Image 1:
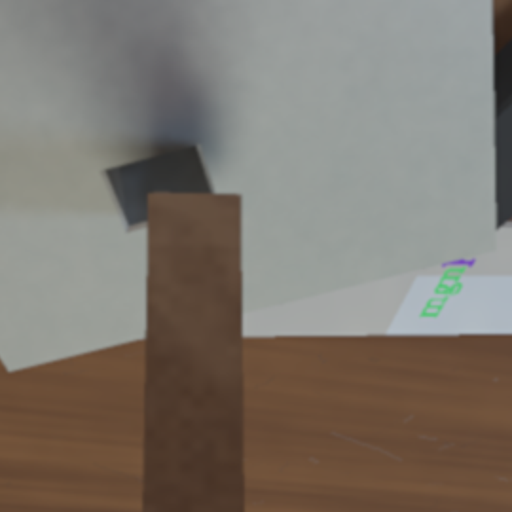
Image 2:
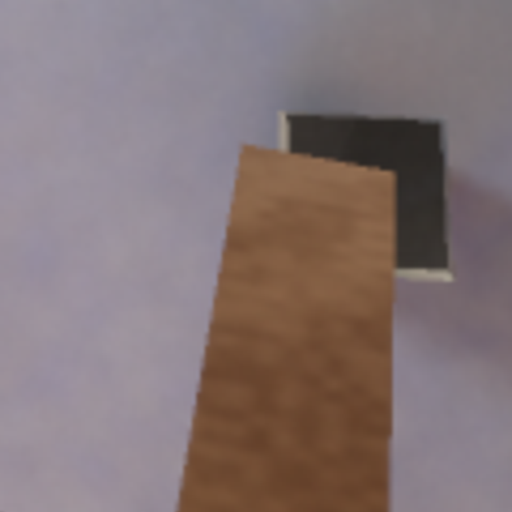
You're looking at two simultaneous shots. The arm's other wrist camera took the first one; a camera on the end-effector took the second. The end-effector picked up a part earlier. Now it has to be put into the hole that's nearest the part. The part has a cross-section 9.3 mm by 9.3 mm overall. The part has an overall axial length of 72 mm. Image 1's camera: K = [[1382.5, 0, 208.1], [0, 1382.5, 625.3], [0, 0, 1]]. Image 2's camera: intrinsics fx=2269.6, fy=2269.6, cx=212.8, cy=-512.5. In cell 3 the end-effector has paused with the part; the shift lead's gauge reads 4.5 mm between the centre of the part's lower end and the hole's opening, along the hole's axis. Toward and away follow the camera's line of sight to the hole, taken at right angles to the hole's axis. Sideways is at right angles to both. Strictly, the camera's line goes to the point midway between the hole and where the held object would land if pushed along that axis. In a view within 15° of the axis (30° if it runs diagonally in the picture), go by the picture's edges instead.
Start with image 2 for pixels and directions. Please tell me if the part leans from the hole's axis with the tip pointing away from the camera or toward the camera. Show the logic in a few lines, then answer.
If it were straight, the part would be seen about 28° from end-on
It's seen about 25° from end-on
Its tail end leans 28 - 25 = 3° toward the camera, so its tip points away from the camera
Final answer: away

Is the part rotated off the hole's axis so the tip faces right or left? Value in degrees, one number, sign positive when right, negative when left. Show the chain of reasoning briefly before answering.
Tip at (306,226)
20 mm back along its center line: (288,401)
If it were straight, that would be at (229,401)
The difference has a component of 54.3 px right
At about 19.76 px/mm, that's 54.3 / 19.76 = 2.7 mm
Its tail end leans asin(2.7 / 20) = 8° that way, so its tip points left
Final answer: -8

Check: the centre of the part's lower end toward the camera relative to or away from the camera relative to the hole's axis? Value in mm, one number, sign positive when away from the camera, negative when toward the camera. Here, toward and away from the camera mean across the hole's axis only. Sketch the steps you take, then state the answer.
Image 2: tip at (306,226), hole at (365,195)
Image 1: tip at (194,218), hole at (161,190)
Let g be the gap along the axis, d the offset away from image 2's camera, and s the offset to the right in image 2
s ≈ -2.6 mm
In image 2 it looks 3.0 mm out along the axis: 0.46 g + 0.89 d + 0.02 s = 3.0
In image 1 it looks 3.2 mm out along the axis: 0.78 g - 0.6 d - 0.18 s = 3.2
Solving: g = 4.4 mm, d = 1.2 mm
Final answer: 1.2

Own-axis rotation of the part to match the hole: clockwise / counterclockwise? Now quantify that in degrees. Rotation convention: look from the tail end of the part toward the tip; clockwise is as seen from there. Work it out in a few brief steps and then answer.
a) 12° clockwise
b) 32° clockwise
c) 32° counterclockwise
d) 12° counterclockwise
Across its tip, its midline runs from (239,213) to (372,239)
Matched to the hole, that would run from (238,227) to (373,225)
So it's rolled about 12° clockwise
Final answer: d
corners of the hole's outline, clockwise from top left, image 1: (104,172), (197,147), (215,207), (128,229)
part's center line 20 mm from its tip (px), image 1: (193,391)
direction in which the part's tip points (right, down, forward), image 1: [0.00, -0.94, 0.33]
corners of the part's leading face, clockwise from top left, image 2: (250,150), (384,175), (361,301), (228,276)
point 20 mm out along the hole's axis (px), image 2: (300,360)
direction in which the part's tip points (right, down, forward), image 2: [0.09, -0.13, 0.99]
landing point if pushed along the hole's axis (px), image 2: (320,193)
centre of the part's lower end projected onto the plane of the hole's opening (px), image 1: (188,183)
